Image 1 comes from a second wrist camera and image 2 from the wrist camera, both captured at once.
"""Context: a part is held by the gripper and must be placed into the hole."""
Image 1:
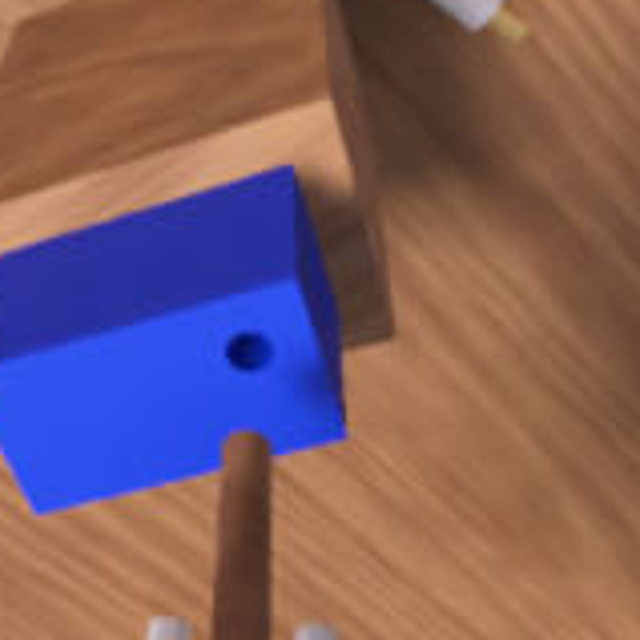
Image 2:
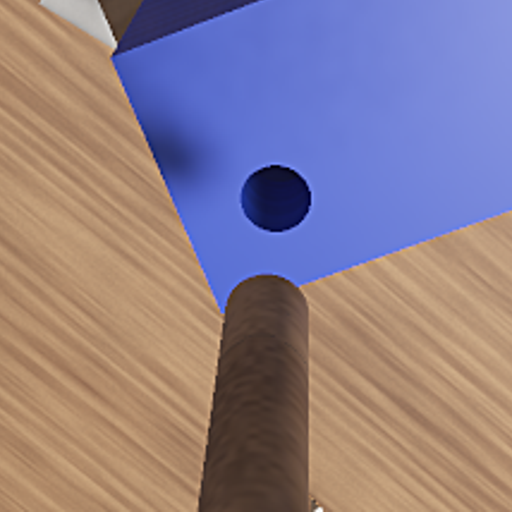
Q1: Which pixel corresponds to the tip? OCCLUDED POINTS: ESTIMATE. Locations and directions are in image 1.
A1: (247, 450)
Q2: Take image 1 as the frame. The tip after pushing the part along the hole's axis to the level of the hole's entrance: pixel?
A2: (249, 352)
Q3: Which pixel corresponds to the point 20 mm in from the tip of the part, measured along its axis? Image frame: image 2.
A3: (257, 450)
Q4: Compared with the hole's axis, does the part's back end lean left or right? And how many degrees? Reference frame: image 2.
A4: 0°
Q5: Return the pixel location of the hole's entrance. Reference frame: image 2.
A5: (275, 198)
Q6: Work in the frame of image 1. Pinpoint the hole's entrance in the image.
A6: (249, 352)
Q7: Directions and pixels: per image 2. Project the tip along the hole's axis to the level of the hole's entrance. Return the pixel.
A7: (275, 198)
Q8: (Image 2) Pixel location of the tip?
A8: (266, 313)
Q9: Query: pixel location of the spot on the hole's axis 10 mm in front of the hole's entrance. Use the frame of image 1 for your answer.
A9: (248, 388)
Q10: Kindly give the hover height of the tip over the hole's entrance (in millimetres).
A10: 25.4 mm
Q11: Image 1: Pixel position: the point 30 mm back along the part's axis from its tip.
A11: (242, 594)
